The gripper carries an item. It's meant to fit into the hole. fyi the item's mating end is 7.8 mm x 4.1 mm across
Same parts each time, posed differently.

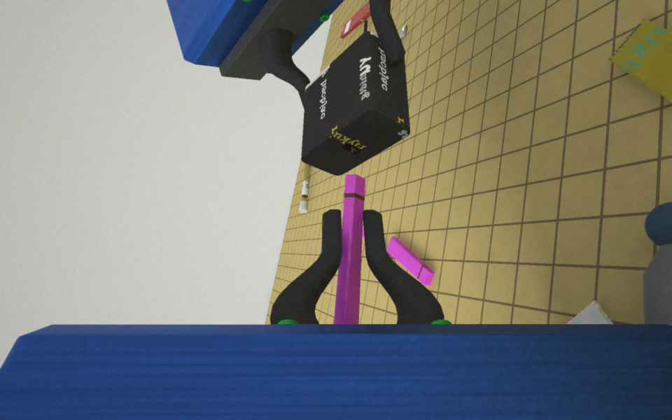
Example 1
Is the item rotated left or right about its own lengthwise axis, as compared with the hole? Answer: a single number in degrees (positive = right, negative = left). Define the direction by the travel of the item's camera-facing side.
22
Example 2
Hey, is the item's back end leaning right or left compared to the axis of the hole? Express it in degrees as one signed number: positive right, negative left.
-4
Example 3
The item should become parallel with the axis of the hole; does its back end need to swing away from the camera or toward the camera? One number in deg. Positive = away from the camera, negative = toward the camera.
-16
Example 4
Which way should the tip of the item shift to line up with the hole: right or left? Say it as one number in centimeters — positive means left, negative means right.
0.13
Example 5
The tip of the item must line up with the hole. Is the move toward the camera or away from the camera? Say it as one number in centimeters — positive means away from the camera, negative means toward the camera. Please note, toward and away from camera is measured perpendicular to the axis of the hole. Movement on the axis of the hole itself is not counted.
0.15
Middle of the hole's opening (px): (352, 149)
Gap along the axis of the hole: 1.26 cm

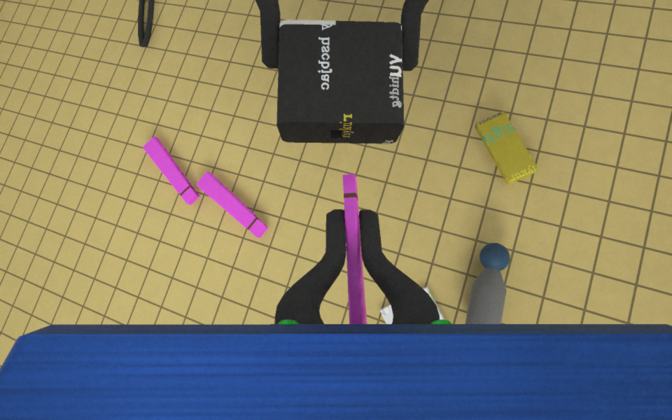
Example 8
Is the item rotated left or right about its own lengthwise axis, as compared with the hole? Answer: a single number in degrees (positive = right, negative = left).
-10
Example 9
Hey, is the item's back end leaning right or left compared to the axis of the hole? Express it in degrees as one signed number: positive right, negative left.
3
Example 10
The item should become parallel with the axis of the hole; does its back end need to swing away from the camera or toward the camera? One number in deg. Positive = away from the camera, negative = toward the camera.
0
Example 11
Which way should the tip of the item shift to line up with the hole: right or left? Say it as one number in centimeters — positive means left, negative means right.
0.44
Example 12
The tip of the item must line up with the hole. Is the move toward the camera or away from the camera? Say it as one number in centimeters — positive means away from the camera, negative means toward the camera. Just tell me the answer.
-0.64
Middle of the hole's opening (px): (337, 134)
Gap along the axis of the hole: 1.34 cm

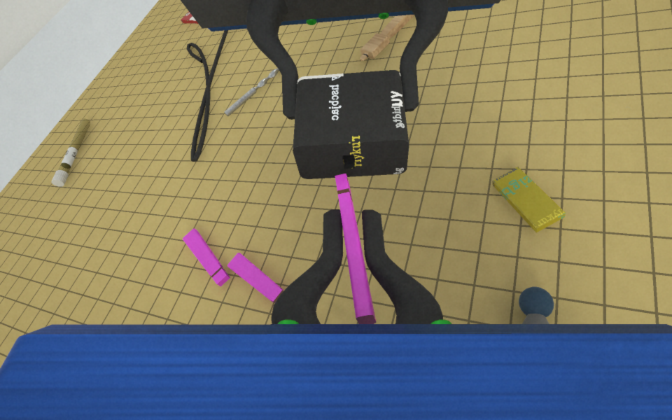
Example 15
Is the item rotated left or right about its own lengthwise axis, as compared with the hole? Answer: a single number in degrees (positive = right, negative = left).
-6
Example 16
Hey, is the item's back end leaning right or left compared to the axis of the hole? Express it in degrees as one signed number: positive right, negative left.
7
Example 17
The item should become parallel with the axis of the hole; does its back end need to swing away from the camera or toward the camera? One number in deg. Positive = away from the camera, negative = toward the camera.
1
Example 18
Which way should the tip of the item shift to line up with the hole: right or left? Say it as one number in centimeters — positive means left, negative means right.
-0.26
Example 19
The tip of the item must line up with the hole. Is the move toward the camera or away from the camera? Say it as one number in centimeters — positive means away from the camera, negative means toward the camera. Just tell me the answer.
-0.16
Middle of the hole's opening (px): (349, 162)
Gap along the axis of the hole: 0.70 cm

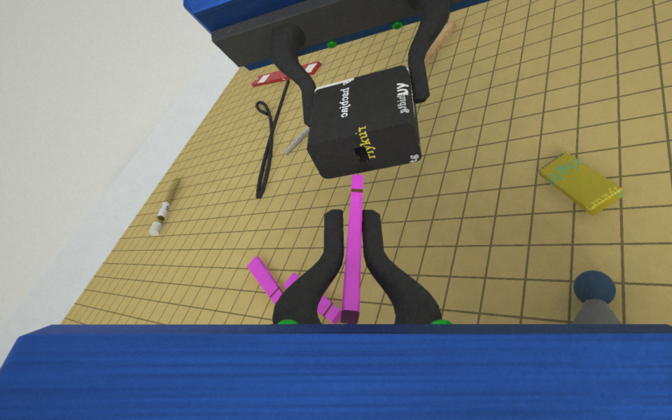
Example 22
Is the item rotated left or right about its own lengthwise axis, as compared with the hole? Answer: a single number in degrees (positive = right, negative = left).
20
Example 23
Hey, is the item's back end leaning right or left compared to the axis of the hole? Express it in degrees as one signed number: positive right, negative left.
-1
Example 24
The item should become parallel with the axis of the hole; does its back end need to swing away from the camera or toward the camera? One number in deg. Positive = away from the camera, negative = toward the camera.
-2
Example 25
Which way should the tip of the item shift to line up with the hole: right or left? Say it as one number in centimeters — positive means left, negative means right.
-0.17
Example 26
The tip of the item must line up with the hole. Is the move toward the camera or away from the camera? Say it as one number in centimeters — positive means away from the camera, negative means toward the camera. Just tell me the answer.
-0.16
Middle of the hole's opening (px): (362, 154)
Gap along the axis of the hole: 1.23 cm

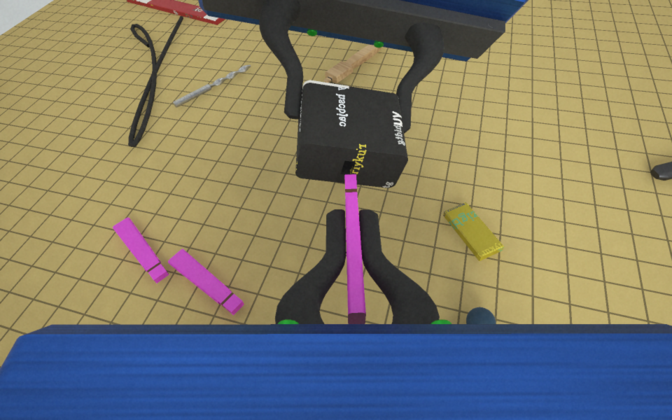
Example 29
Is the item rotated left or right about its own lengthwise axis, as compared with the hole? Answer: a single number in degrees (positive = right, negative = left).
-13
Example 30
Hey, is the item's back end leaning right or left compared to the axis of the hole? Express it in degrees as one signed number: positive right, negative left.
0
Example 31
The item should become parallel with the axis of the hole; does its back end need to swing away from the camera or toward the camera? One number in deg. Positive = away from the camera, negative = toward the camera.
0
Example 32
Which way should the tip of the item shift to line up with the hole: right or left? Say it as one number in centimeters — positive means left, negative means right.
0.07
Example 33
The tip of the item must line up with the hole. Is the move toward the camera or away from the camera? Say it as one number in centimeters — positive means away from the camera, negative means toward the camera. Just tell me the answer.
0.35
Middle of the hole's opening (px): (348, 168)
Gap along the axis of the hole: 0.91 cm

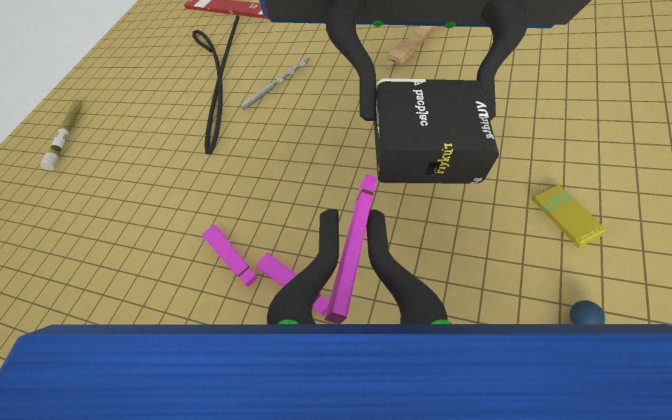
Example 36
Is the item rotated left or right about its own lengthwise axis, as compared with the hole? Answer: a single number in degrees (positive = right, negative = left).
12
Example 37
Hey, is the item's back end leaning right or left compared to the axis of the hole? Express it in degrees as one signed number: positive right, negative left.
-13
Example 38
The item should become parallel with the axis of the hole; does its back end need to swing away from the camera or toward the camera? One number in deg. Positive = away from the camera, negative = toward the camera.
3
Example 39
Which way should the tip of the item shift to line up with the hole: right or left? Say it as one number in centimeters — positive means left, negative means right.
-2.37
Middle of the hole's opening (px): (432, 168)
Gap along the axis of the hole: 0.43 cm

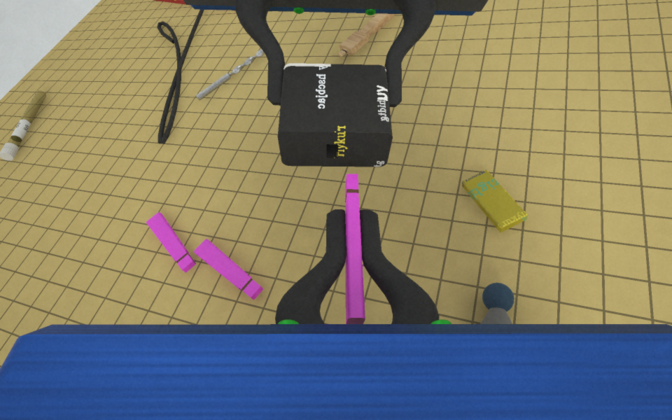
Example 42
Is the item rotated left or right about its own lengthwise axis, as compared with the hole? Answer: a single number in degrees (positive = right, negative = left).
2
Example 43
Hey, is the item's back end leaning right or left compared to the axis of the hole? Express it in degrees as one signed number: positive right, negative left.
0
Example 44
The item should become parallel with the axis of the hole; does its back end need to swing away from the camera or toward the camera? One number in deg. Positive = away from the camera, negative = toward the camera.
0
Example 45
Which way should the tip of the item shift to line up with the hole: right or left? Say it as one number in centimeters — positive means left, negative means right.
0.69
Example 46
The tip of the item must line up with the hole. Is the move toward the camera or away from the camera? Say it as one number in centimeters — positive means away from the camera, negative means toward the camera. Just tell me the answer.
-0.21
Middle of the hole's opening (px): (332, 151)
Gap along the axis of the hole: 1.16 cm

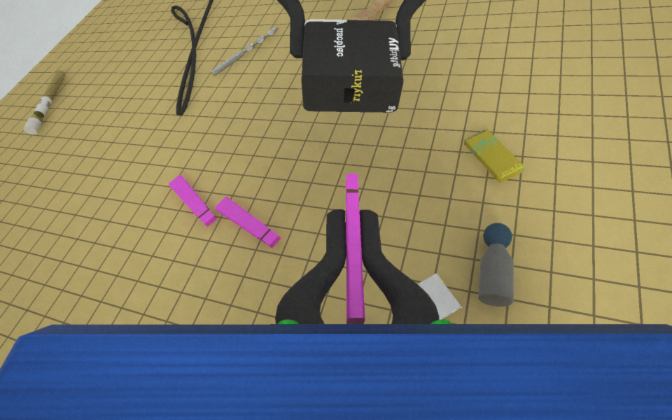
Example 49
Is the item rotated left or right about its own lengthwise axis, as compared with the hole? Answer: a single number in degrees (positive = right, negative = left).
0
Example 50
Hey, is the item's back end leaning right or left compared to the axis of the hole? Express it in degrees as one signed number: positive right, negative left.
0
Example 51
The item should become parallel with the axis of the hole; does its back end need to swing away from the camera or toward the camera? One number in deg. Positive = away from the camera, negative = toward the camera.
0
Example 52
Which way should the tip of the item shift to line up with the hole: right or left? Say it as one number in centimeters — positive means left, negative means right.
0.00
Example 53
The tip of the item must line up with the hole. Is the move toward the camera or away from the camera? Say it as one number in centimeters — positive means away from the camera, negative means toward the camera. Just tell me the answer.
0.00
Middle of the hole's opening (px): (349, 95)
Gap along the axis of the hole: 4.28 cm
